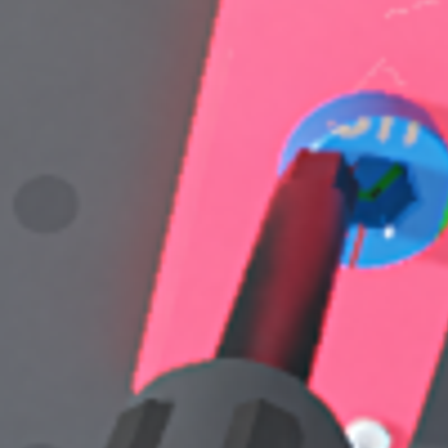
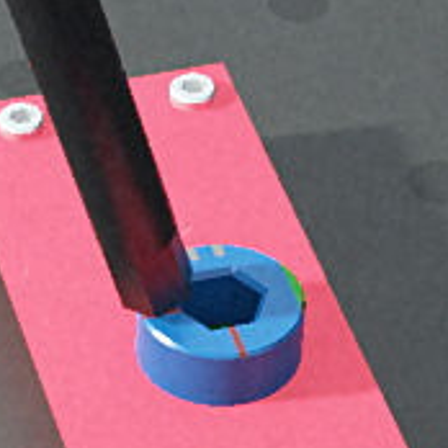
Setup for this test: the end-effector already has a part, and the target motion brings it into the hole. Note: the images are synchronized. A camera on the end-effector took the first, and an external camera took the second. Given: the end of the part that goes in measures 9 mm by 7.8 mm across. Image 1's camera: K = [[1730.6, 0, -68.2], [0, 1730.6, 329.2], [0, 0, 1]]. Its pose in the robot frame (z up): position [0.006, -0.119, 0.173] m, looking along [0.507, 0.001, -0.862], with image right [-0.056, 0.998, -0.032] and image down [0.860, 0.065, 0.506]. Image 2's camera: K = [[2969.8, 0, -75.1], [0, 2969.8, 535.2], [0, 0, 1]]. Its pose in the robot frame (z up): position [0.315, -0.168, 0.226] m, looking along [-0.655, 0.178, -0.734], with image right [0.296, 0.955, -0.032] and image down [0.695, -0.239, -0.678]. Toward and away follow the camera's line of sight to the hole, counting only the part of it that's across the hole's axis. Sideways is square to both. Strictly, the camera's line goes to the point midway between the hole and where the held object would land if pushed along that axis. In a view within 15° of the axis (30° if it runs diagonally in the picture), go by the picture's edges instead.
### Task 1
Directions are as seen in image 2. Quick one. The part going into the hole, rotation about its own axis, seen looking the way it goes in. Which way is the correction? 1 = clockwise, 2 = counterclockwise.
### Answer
1
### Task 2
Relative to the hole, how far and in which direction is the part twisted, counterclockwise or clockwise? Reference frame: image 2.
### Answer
It's twisted 10° counterclockwise.
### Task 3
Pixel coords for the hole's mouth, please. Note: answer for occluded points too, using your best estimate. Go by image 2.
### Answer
(221, 298)
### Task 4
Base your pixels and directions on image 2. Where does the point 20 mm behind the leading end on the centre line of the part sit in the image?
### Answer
(114, 168)
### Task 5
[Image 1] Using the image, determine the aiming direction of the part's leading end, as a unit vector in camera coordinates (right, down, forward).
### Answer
[0.30, -0.46, 0.84]
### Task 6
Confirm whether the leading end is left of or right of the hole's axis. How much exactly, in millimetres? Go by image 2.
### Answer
7.0 mm left
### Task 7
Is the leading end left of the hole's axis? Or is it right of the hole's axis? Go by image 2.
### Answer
Left
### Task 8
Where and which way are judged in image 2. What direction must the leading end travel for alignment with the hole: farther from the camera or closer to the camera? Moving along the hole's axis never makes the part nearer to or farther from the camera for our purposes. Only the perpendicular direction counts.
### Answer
Farther
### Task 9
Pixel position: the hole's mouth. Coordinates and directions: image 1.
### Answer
(374, 196)
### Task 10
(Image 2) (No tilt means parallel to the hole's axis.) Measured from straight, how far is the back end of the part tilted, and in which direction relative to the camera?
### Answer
5°, toward the camera
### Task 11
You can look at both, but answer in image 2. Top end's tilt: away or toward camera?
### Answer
toward
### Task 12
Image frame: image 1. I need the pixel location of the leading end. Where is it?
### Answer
(319, 180)
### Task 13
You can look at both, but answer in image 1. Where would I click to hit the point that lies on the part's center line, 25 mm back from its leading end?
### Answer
(288, 279)
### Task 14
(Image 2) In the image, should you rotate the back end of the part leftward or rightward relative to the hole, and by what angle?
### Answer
Rightward, 15°
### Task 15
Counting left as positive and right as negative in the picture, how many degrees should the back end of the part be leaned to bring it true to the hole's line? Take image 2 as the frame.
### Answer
-15°
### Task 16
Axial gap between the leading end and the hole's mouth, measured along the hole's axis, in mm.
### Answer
1.2 mm
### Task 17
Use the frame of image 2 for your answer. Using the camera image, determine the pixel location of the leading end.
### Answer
(159, 291)
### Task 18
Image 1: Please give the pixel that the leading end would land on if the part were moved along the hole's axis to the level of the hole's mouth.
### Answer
(317, 176)
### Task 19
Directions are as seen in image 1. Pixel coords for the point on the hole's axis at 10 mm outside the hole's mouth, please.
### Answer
(392, 238)
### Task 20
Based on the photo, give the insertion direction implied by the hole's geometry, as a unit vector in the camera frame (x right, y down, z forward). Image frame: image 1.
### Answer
[0.03, -0.51, 0.86]
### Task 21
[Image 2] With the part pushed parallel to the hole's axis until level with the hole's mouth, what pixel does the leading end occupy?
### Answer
(158, 299)
